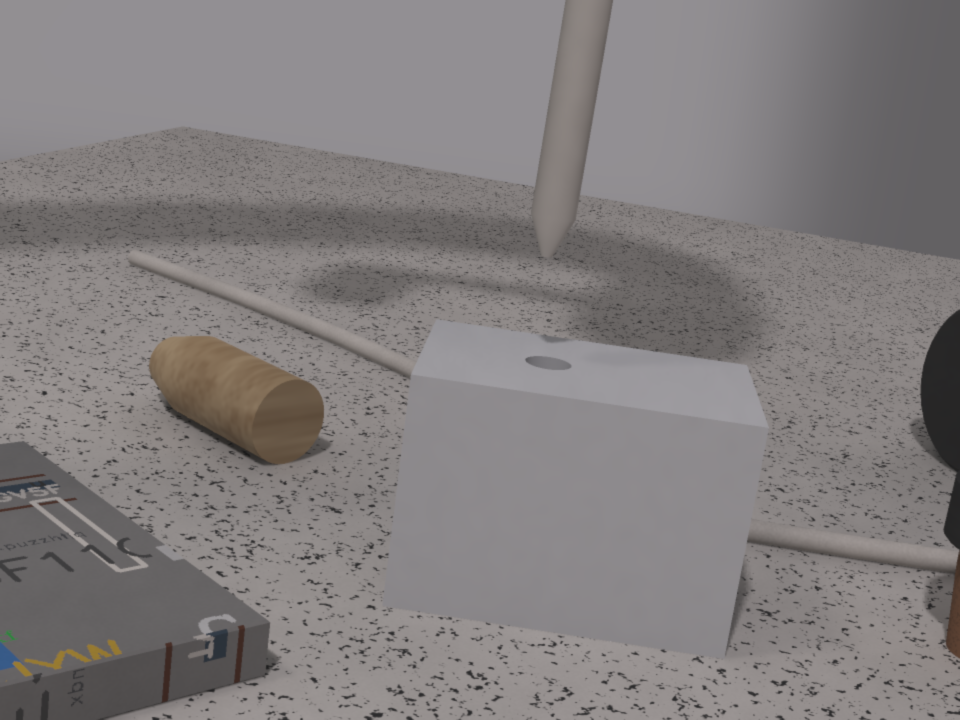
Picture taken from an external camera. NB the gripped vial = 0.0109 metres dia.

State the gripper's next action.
Move the gripped vial 4.3 mm right and 0.7 mm away from the camera. Then push it straight in.
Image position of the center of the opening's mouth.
x=548, y=363
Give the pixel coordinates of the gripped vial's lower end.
x=546, y=256
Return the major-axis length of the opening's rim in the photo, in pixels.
47 px
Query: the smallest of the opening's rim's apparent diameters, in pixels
12 px
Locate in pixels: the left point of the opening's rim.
x=525, y=359
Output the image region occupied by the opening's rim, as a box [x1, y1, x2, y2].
[525, 356, 571, 370]
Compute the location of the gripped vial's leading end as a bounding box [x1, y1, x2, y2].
[541, 255, 552, 257]
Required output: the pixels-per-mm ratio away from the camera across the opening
1.1
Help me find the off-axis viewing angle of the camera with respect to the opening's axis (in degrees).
75 degrees
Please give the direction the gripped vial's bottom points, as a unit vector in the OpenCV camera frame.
[-0.15, 0.96, 0.24]
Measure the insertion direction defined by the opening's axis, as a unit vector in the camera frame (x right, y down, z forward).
[-0.13, 0.95, 0.27]
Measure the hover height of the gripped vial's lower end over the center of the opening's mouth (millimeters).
26.6 mm
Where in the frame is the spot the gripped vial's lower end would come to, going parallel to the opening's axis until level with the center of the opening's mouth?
x=531, y=361
